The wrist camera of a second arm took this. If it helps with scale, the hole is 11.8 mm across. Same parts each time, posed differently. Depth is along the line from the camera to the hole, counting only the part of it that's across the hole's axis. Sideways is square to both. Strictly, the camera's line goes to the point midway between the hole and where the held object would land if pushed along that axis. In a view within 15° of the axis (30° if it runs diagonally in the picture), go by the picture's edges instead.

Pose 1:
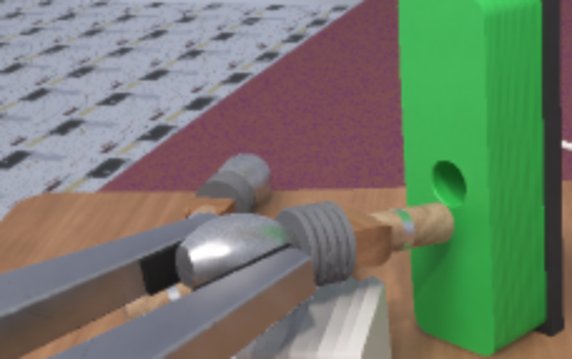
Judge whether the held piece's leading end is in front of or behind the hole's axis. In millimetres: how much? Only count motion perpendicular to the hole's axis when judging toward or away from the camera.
Behind, 5.7 mm

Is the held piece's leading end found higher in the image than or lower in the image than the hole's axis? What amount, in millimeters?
Lower, 8.3 mm

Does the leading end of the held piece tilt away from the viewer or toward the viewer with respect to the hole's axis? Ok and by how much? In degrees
Toward, 3°

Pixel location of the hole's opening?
[448, 183]

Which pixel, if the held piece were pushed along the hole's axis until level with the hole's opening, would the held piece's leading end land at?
[447, 219]

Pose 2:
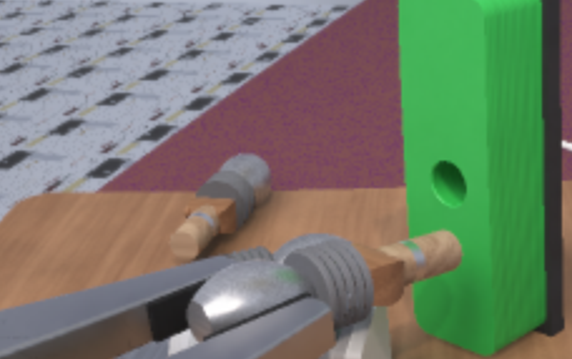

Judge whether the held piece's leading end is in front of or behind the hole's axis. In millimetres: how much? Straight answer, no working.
In front, 1.4 mm

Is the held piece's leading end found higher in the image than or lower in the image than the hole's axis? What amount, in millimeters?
Lower, 15.1 mm

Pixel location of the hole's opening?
[448, 183]

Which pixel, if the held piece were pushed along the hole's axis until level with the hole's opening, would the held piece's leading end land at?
[475, 236]

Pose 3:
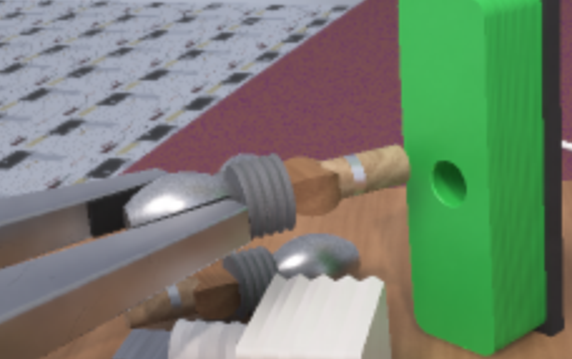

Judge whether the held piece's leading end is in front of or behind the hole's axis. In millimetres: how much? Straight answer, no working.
Behind, 9.7 mm

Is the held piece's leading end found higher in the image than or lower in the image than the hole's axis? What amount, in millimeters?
Higher, 9.0 mm

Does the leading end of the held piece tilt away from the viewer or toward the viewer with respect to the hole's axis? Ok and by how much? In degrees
Toward, 16°

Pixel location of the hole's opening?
[448, 183]

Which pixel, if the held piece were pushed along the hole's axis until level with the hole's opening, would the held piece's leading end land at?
[412, 160]

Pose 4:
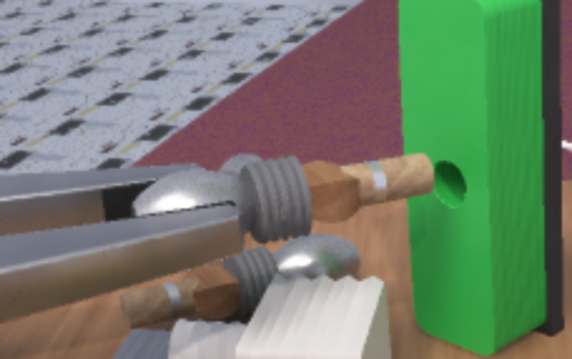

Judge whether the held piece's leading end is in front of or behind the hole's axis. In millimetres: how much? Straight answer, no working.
In front, 2.5 mm

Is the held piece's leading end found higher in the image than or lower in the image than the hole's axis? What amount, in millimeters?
Higher, 4.5 mm

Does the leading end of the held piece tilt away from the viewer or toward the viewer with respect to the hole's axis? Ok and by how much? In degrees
Toward, 18°

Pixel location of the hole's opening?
[448, 183]

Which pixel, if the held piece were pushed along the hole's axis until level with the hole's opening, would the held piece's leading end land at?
[447, 164]

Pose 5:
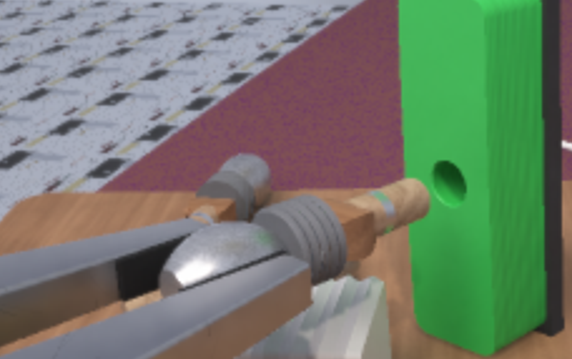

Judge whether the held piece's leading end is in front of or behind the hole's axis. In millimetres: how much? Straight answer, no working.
In front, 4.9 mm

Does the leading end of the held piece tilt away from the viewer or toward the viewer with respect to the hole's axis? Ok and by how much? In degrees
Away, 4°

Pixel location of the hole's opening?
[448, 183]

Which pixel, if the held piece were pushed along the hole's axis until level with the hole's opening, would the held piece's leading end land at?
[460, 179]

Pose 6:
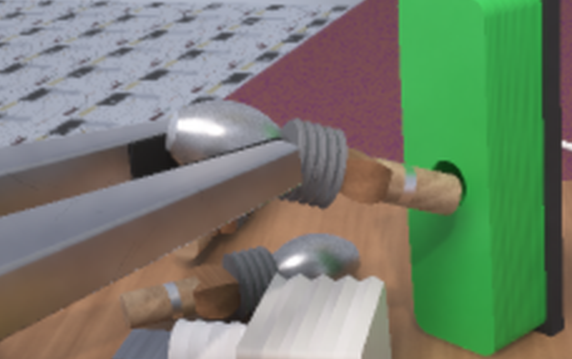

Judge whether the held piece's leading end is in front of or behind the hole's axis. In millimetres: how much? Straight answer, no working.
In front, 2.1 mm

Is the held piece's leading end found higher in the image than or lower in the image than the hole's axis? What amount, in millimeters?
Lower, 3.1 mm

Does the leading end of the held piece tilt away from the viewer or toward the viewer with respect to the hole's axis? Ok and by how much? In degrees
Toward, 9°

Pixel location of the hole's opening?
[448, 183]

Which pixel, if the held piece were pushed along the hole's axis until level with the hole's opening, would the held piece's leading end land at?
[458, 192]

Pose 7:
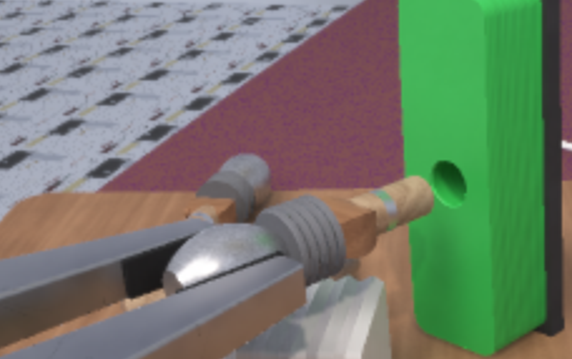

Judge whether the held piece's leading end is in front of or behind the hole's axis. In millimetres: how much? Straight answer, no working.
0.0 mm

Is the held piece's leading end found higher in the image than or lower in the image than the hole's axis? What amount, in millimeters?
0.0 mm

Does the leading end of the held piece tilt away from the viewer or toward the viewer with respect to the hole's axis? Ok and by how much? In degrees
0°

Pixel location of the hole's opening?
[448, 183]

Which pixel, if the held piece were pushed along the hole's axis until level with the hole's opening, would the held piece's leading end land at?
[448, 183]

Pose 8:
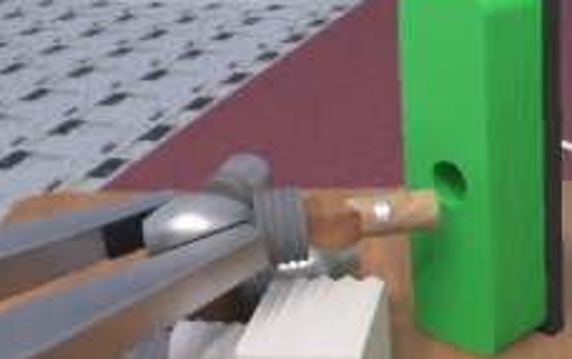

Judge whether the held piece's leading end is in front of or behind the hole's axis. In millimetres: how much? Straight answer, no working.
Behind, 2.4 mm

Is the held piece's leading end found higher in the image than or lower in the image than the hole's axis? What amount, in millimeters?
Lower, 4.6 mm

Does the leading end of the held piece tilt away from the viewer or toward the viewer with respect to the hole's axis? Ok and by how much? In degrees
Toward, 30°

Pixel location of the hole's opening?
[448, 183]

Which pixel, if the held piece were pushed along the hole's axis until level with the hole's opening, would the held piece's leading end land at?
[449, 202]
